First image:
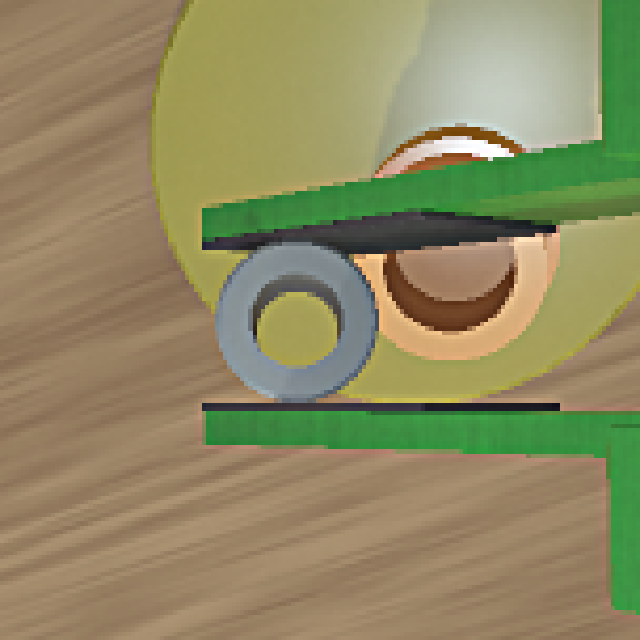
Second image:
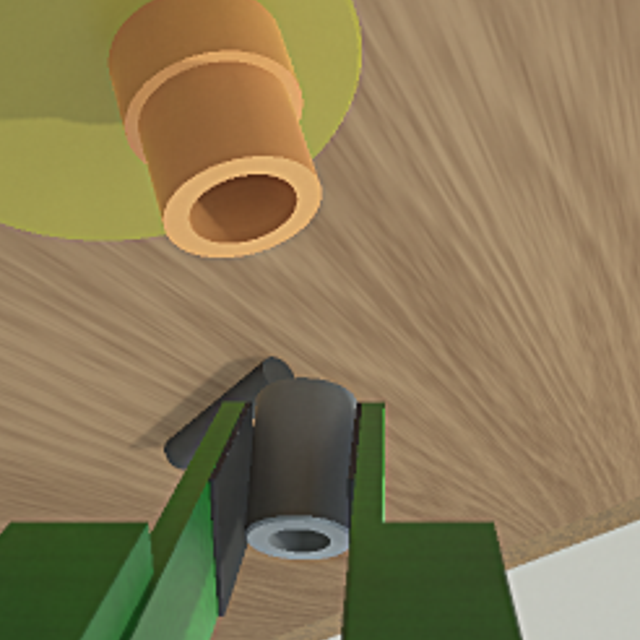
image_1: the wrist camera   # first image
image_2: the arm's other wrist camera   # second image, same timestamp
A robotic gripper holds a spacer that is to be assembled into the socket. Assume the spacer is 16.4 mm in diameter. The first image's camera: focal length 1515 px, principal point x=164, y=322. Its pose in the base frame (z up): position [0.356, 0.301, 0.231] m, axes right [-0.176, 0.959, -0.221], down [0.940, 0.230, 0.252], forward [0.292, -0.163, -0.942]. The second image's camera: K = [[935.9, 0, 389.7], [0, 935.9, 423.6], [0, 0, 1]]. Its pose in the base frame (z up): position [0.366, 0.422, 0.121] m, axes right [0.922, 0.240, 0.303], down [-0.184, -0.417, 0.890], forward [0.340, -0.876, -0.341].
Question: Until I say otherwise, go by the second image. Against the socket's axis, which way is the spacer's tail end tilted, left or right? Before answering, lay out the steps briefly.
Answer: Leading end at x=307, y=404
20 mm back along its center line: x=300, y=519
If it were straight, that would be at x=342, y=519
The difference has a component of 39.6 px left
At about 6.6 px/mm, that's 39.6 / 6.6 = 6.0 mm
Its tail end leans asin(6.0 / 20) = 17° that way, so its leading end points right
So: Left
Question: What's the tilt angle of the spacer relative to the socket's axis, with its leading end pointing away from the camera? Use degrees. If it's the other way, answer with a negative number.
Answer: 9
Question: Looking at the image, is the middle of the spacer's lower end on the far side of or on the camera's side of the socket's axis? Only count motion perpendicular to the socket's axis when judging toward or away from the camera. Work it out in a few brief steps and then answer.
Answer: The second image: leading end at x=307, y=404, socket at x=244, y=210
The first image: leading end at x=297, y=332, socket at x=449, y=268
Let g be the gap along the axis, d the offset away from the second image's camera, and s the offset to the right in the second image
s ≈ 0.5 mm
In the second image it looks 31.8 mm out along the axis: 0.82 g + 0.57 d = 31.8
In the first image it looks -15.7 mm across the axis (right is positive): -0.97 d + 0.24 s = -15.7
Solving: g = 27.4 mm, d = 16.3 mm
So: Far side
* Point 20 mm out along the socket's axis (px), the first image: x=442, y=306
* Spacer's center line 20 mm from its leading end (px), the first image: x=296, y=322
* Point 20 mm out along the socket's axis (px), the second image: x=277, y=320
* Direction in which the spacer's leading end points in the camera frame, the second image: [0.01, -0.87, 0.49]
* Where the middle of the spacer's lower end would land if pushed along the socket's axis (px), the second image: x=263, y=263
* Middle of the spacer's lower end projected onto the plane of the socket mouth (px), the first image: x=325, y=278
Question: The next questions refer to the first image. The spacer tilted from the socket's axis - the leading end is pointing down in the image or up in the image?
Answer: Down
